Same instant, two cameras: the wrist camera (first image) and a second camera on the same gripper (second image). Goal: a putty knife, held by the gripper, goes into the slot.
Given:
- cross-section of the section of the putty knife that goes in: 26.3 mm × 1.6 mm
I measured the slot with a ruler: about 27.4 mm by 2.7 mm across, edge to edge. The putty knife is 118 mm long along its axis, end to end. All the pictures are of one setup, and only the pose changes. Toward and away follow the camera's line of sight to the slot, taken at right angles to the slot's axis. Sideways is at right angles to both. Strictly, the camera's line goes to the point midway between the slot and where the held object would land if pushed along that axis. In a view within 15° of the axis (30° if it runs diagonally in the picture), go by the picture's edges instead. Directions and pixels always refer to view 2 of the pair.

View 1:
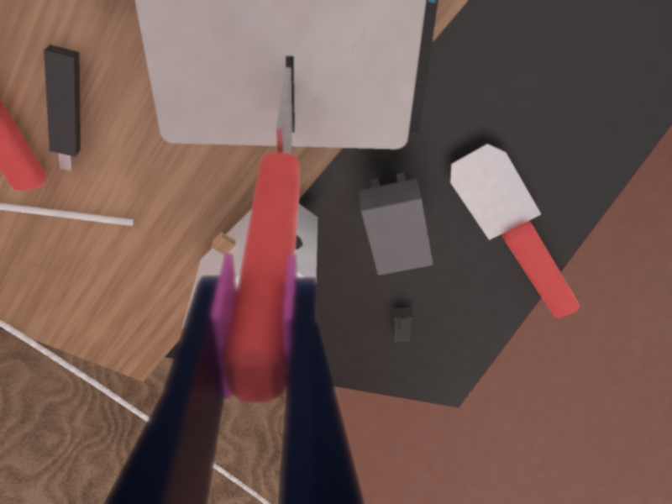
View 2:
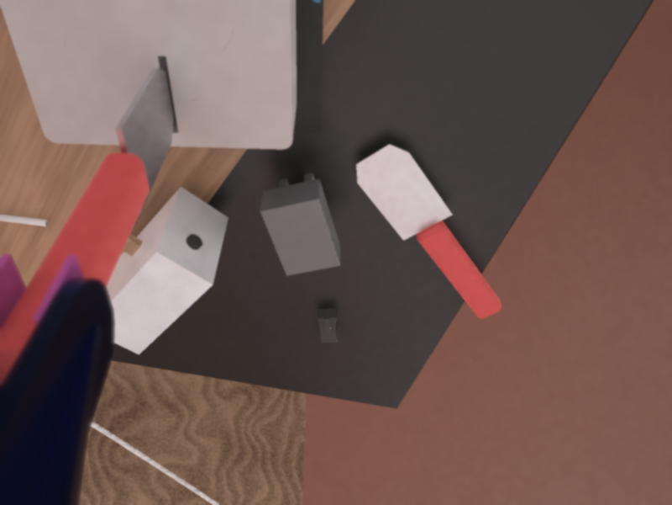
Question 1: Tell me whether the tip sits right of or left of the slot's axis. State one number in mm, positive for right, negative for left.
0.0
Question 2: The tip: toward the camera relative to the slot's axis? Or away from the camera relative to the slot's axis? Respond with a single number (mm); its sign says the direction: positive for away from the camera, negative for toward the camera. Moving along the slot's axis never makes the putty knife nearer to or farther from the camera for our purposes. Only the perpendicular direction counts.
0.0
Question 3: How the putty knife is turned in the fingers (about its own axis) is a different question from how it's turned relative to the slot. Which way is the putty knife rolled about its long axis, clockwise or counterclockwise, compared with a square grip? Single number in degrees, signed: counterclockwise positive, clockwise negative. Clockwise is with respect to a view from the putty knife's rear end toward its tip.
0
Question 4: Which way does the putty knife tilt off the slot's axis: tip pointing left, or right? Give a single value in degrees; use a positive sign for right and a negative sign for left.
0
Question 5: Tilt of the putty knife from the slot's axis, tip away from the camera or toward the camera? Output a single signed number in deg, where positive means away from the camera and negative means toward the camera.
0
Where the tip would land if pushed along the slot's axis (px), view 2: (168, 96)
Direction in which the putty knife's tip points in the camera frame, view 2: [-0.01, -0.64, 0.77]
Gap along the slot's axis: 0.1 mm

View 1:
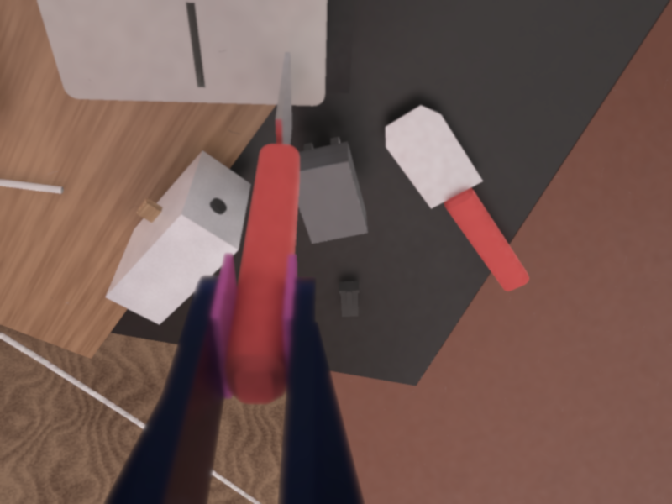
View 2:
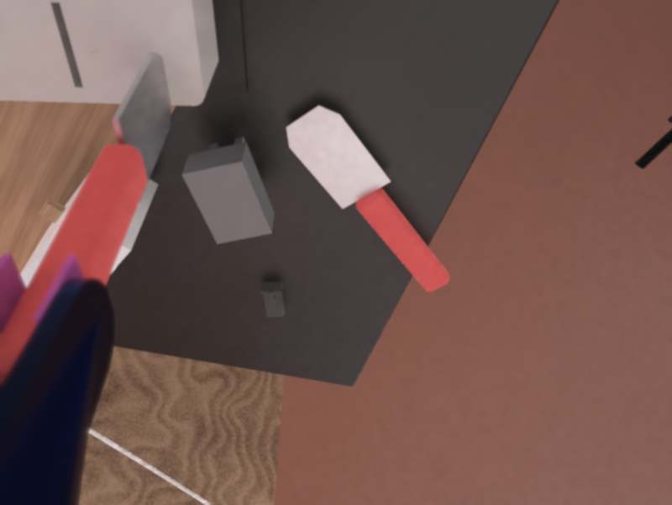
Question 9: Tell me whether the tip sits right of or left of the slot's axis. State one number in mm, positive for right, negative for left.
29.6
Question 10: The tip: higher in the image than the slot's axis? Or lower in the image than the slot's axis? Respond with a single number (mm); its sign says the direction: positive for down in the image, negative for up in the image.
10.6
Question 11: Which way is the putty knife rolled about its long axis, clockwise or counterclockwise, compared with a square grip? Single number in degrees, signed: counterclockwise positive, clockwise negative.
0
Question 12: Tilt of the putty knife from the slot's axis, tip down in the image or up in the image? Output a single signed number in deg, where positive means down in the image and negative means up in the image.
-2
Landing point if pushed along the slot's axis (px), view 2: (166, 78)
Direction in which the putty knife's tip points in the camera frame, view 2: [-0.01, -0.69, 0.73]
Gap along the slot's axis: 1.7 mm

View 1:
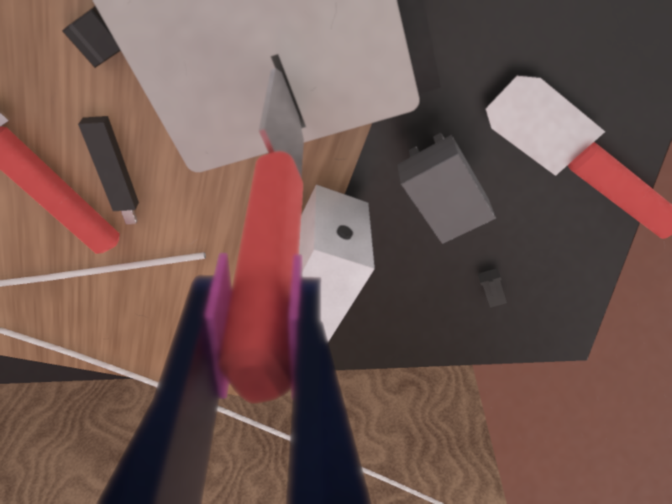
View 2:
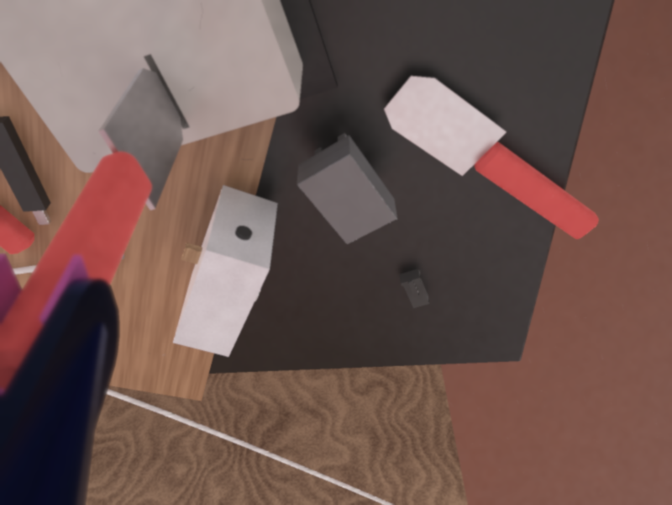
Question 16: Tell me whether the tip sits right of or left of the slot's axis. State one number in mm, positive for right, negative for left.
0.3
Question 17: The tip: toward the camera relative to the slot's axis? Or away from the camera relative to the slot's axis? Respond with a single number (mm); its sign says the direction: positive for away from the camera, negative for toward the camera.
0.2
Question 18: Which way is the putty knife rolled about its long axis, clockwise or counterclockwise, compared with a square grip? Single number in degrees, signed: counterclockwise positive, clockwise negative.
19
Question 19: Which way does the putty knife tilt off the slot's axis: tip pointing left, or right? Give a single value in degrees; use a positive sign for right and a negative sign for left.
0
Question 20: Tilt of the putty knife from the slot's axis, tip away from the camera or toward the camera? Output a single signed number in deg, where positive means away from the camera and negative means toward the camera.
0
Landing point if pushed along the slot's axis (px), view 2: (168, 94)
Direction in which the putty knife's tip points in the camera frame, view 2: [-0.01, -0.65, 0.76]
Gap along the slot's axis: 1.1 mm

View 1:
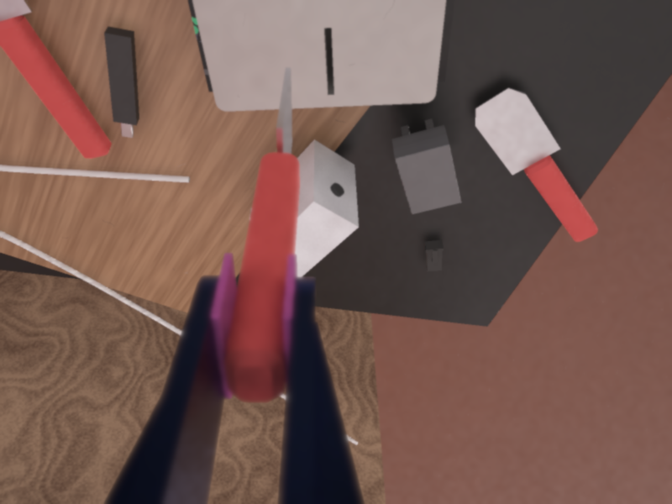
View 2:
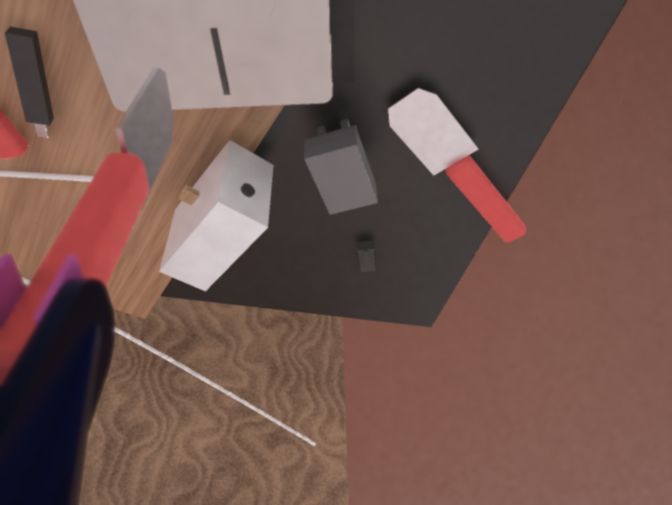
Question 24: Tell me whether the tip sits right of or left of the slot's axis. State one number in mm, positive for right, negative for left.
-13.9
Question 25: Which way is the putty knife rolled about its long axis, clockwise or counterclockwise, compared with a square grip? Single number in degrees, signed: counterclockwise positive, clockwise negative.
0
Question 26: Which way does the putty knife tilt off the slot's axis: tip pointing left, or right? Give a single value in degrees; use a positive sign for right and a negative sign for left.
4
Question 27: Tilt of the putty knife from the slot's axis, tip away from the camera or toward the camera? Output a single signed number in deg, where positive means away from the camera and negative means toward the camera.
6
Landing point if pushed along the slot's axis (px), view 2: (182, 54)
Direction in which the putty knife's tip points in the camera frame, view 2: [-0.01, -0.64, 0.77]
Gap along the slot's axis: 28.7 mm

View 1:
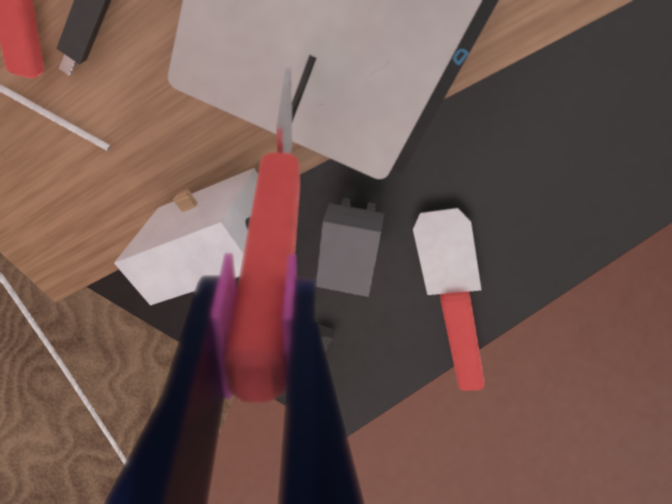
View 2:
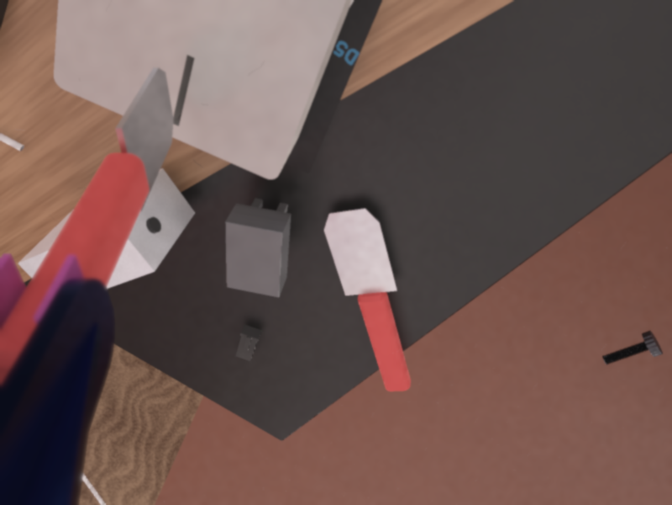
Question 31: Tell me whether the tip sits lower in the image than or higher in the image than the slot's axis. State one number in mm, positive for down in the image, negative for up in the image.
-2.0
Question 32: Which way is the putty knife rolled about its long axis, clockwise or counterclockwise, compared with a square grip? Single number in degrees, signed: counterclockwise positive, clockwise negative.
0
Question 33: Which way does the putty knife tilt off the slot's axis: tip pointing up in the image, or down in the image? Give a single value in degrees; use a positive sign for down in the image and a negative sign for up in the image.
-9
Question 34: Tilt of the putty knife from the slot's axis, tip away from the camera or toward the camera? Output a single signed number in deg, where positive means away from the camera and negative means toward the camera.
6
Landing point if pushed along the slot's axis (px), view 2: (178, 87)
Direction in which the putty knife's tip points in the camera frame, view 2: [-0.01, -0.64, 0.77]
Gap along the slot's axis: 8.7 mm
